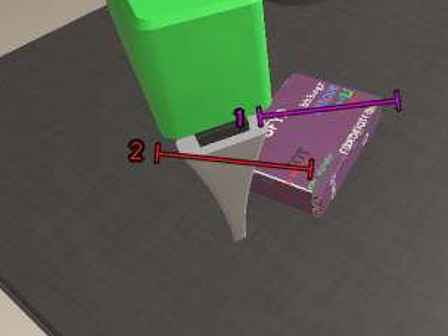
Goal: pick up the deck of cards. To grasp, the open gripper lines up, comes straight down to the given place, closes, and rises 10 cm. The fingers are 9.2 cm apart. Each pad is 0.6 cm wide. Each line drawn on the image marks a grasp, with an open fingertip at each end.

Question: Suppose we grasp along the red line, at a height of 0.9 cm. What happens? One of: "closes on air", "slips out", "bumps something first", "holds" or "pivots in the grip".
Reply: bumps something first
